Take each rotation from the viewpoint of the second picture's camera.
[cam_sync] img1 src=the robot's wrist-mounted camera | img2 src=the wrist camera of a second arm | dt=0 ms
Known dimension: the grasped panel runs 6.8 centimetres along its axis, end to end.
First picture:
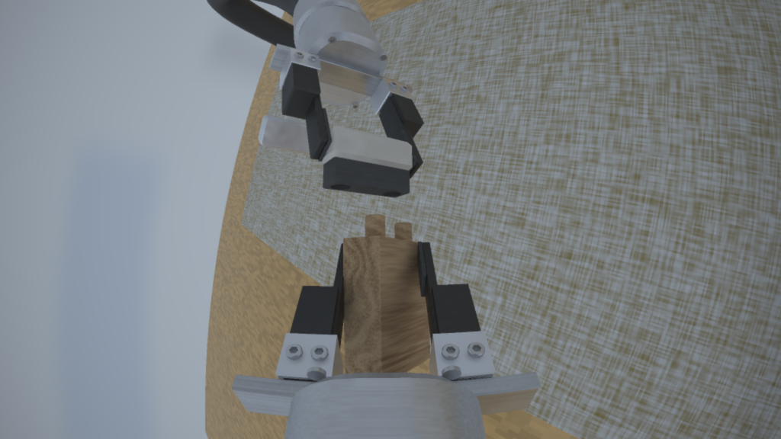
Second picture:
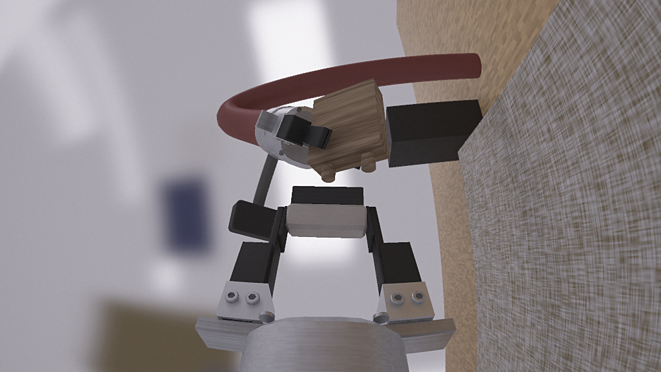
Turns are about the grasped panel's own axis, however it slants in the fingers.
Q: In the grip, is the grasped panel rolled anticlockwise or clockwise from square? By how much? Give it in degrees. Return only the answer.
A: Clockwise, 29°
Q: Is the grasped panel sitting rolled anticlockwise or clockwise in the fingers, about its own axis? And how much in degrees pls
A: Clockwise, 29°
